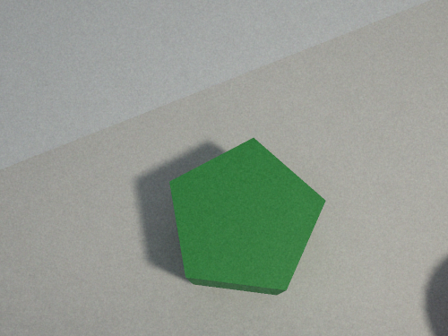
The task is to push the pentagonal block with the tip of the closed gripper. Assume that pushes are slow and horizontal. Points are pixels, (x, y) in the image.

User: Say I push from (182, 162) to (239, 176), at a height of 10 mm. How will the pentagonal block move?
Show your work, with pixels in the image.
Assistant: In the image, it goes mostly right.
The center of mass is at (242, 225).
The push's line passes above the center of mass.
Pushing right, above the center of mass, turns it clockwise.
Answer: It slides, and turns clockwise by about 20° (seen from above).
